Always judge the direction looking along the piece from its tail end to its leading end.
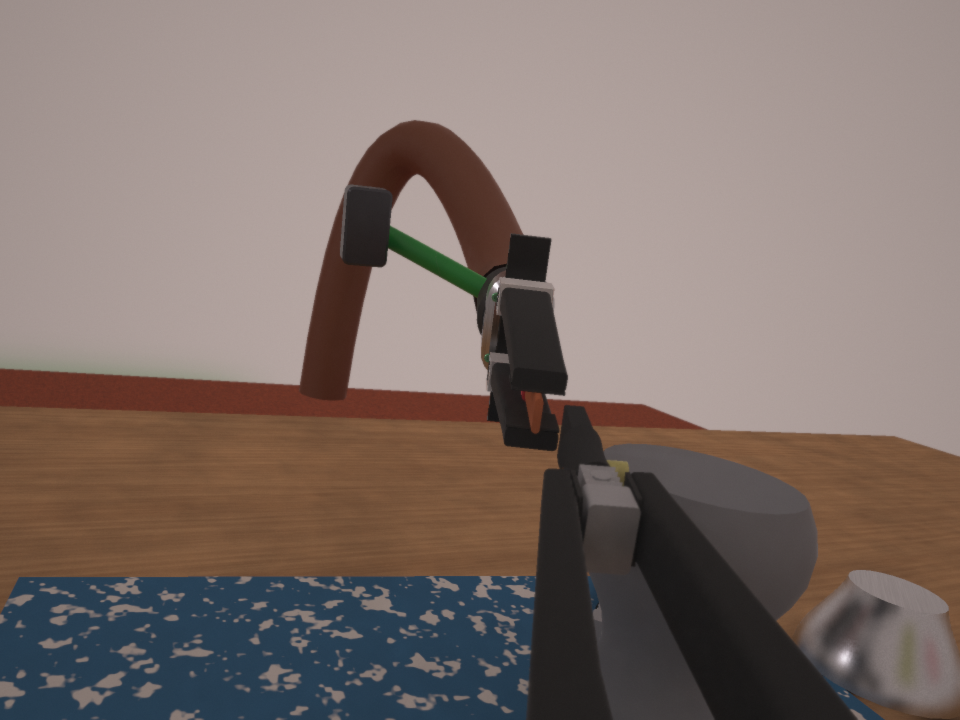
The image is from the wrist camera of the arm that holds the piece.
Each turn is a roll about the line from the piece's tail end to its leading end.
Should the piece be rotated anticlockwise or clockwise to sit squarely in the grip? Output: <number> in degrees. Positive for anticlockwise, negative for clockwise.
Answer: 3

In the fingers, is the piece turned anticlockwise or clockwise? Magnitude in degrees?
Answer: 3° clockwise
